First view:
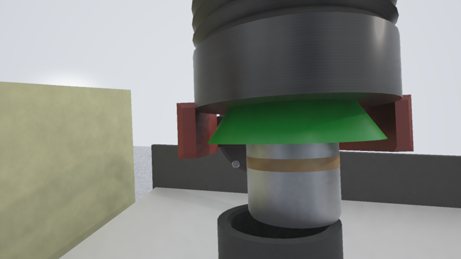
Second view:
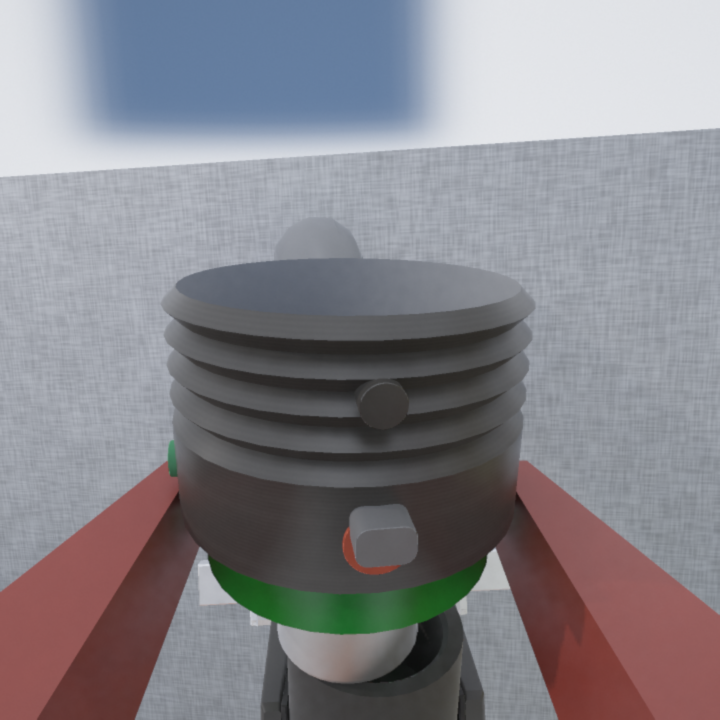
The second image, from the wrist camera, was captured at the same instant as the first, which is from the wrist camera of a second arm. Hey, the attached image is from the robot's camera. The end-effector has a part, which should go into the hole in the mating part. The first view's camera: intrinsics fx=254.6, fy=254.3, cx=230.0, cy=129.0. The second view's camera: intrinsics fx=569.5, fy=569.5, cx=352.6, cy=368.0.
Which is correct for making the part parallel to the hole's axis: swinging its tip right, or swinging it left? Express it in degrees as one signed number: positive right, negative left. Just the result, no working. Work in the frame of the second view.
0

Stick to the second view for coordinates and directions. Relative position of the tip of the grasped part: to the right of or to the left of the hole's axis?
Left

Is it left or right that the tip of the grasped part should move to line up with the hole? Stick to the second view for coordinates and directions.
Right

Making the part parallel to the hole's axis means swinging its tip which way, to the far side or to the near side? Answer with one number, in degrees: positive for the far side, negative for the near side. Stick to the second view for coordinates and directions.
0

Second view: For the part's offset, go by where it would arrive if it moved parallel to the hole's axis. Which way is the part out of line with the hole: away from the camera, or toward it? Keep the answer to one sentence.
It is out of line toward the camera.

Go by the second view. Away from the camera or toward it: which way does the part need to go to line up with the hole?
away
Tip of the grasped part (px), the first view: (293, 212)
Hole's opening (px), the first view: (276, 218)
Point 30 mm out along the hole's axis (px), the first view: (273, 117)
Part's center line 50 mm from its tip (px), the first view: (287, 50)
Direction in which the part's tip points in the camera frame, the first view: [0.03, 1.00, -0.01]
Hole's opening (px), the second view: (374, 622)
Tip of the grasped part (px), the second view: (347, 628)
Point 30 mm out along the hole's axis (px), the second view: (377, 491)
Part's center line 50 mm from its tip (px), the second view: (348, 391)
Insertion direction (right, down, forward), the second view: [-0.01, 0.95, 0.31]
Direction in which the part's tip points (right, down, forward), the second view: [-0.01, 0.95, 0.31]
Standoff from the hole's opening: 0.7 mm
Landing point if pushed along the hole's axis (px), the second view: (347, 631)
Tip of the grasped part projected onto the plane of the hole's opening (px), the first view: (293, 214)

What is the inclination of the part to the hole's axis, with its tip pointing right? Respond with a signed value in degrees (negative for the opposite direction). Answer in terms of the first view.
0
